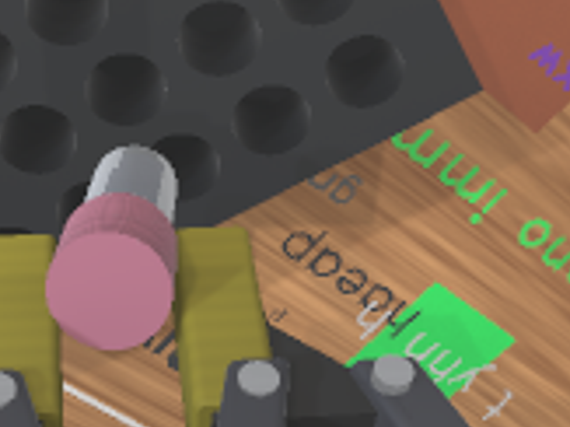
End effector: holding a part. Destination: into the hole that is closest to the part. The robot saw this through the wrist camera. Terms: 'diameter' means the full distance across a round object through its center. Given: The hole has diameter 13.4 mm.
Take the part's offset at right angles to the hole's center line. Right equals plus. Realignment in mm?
-1 mm
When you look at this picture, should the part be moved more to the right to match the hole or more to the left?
left
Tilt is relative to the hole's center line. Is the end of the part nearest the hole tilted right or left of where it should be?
right
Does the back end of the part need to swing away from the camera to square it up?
Yes
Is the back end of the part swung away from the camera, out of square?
No
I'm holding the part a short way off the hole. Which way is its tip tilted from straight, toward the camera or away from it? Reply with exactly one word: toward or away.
away
